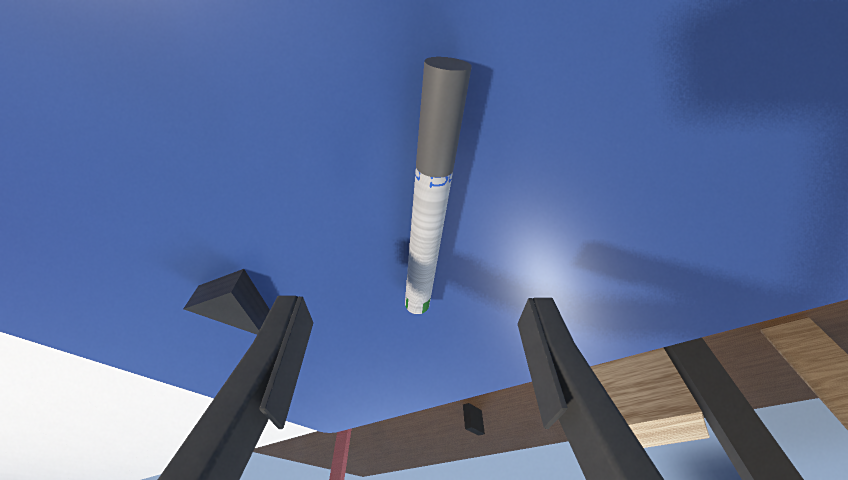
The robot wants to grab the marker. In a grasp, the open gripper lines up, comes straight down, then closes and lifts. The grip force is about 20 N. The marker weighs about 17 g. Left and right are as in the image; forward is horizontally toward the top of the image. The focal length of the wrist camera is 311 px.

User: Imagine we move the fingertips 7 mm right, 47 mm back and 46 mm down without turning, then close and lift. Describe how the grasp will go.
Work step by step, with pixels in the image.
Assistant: Open fingertips: (358, 289) and (499, 290)
Their height above the table: 6 mm
Way in: clear.
The fingers overlap it by 10 mm from their tips.
Width at the pads: 15 mm
Once gripped, the pads press on it head-on.
Weight: about 17 g
Center of mass: (427, 220), 59 mm horizontally from the middle of where it's gripped
The pads can hold that.
Answer: It's held firmly, and lifts cleanly.
